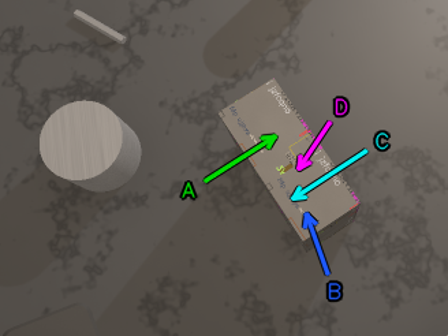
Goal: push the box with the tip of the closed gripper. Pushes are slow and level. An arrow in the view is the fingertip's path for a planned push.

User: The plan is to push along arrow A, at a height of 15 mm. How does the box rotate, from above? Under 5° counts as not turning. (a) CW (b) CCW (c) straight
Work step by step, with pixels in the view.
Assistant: The push goes from (205, 180) to (274, 136).
In the view, it goes mostly right.
The center of mass is at (291, 171). Projected to the push's height, it's at (293, 179).
The push's line passes above the center of mass.
Pushing right, above the center of mass, turns it clockwise.
Answer: a
